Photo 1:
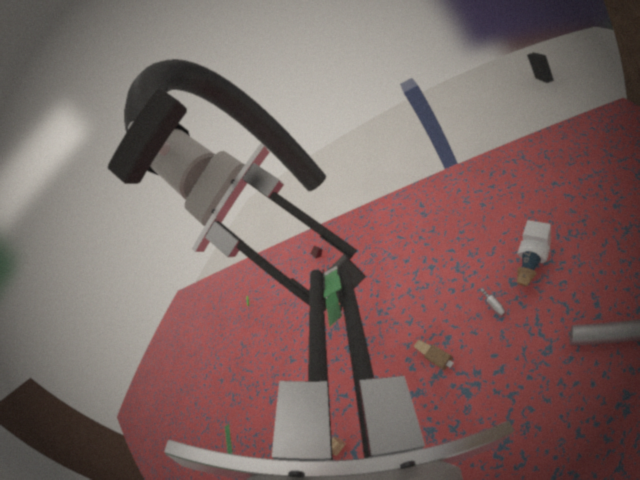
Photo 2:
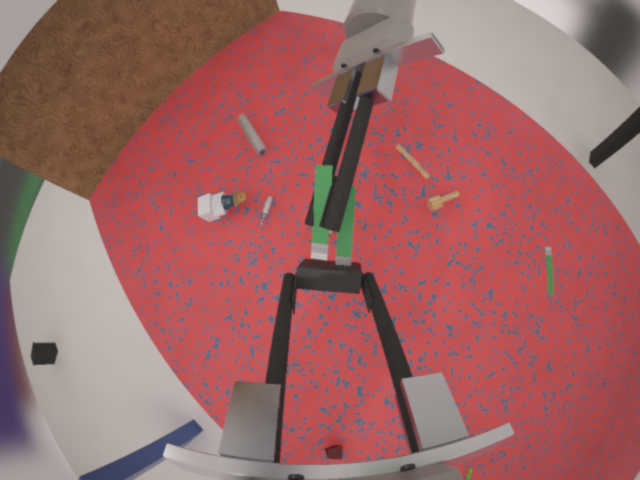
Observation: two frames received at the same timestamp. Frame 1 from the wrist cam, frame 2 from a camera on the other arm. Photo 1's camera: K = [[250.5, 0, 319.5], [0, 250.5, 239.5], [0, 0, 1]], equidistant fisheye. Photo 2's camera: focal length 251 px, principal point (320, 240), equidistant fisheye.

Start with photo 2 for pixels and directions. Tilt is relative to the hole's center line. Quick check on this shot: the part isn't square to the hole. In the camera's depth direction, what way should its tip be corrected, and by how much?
Toward the camera, 3°
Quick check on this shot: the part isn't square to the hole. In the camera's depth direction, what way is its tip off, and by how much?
Away from the camera, 3°
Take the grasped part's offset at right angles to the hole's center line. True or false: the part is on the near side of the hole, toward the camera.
True
